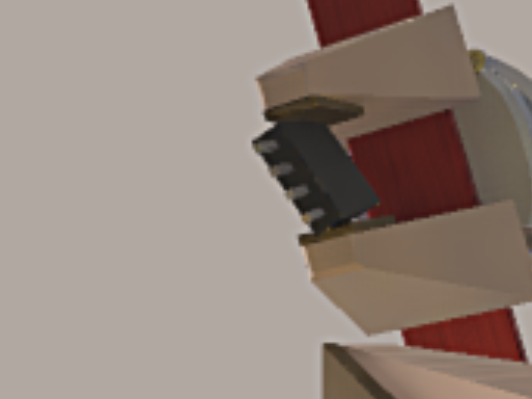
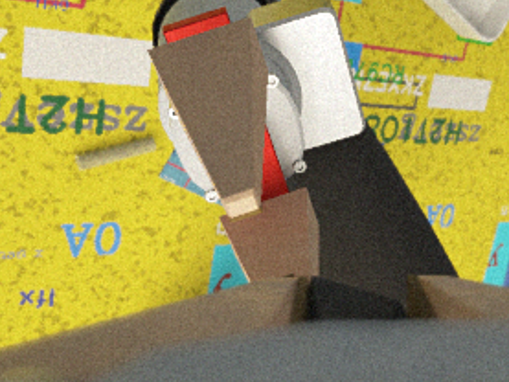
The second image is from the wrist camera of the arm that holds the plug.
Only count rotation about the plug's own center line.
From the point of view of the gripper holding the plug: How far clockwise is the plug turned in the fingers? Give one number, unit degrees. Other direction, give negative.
+18
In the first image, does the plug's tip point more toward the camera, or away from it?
toward
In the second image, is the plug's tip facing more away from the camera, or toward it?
away
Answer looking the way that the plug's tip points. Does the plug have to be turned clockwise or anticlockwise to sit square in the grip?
anticlockwise
